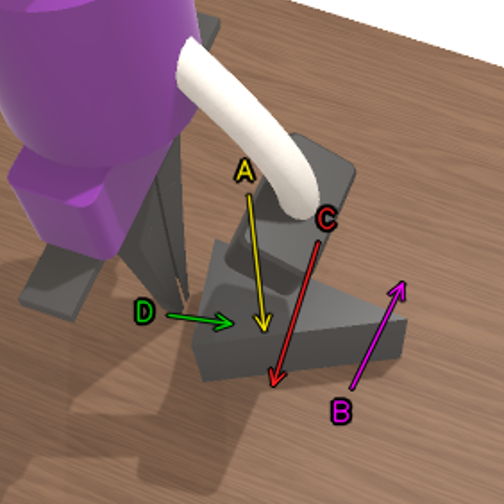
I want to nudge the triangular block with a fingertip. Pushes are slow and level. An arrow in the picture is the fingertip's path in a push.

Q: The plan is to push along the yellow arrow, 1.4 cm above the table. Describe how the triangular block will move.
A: It slides, and turns counterclockwise by about 25° (seen from above).

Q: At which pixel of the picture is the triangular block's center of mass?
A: (273, 321)

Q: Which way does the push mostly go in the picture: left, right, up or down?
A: down

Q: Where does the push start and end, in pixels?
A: From (249, 195) to (264, 330)
